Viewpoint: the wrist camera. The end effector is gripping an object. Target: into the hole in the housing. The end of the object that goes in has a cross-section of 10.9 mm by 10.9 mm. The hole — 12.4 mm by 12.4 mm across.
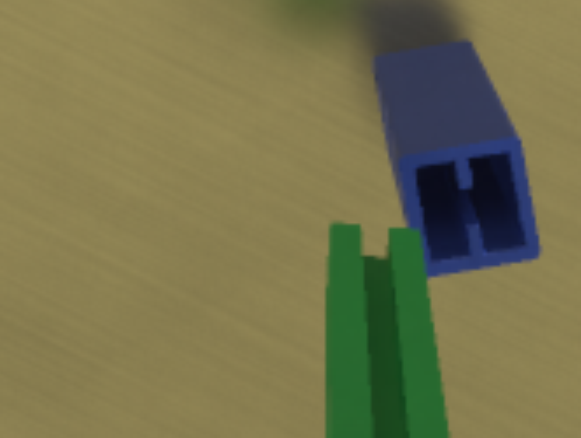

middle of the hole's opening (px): (469, 207)
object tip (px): (372, 270)

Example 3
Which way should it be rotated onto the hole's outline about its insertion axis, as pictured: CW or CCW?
CCW

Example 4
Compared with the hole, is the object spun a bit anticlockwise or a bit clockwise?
clockwise
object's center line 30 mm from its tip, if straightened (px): (394, 391)
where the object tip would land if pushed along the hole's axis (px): (364, 226)

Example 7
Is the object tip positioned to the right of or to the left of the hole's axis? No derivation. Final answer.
left
